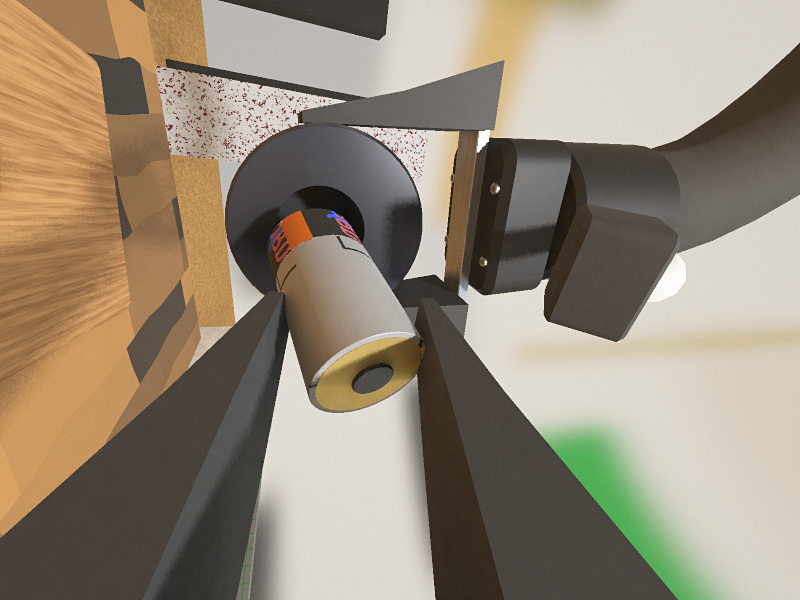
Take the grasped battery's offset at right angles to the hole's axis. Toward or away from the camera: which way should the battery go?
Toward the camera

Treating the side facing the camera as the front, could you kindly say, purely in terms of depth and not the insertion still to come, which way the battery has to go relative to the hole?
Toward the front

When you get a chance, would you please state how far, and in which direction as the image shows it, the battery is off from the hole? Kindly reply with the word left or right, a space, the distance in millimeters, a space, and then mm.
left 5.0 mm

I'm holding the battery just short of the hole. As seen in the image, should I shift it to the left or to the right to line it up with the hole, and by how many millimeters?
To the right, 5.0 mm

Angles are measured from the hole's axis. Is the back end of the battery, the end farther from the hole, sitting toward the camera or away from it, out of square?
Away from it

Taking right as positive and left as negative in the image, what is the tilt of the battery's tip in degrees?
-5°

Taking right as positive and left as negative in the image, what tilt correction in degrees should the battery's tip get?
5°
